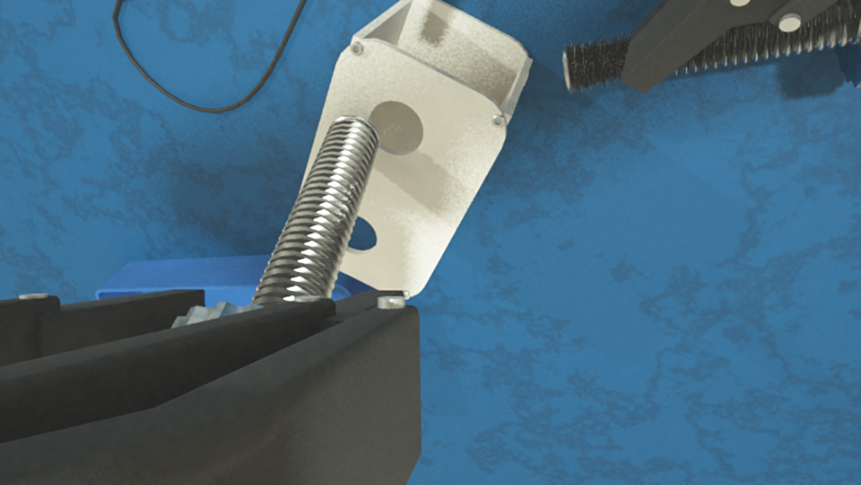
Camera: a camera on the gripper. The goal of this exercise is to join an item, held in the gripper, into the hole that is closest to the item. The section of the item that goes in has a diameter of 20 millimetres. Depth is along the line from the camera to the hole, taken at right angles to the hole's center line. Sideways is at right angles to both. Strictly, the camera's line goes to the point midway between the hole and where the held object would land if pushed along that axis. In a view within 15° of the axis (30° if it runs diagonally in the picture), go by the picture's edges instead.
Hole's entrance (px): (395, 128)
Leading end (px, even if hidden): (354, 136)
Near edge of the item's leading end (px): (367, 121)
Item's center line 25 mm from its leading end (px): (337, 180)
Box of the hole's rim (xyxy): [368, 100, 423, 155]
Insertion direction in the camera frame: [0.26, -0.57, 0.78]
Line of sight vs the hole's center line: 31°
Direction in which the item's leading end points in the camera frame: [0.13, -0.72, 0.68]
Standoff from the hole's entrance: 4.8 mm
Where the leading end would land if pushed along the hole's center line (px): (359, 131)
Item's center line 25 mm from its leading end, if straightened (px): (327, 168)
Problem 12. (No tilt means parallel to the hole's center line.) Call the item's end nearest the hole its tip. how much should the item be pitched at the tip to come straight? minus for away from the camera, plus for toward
-4°
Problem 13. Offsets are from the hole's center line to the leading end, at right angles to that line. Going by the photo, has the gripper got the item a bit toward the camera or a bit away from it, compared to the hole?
A bit away from the camera, 11.0 mm.
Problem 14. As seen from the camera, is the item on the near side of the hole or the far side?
far
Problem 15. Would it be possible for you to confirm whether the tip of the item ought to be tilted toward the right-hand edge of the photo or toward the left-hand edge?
It ought to be tilted toward the right-hand edge.
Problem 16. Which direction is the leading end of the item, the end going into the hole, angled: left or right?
left
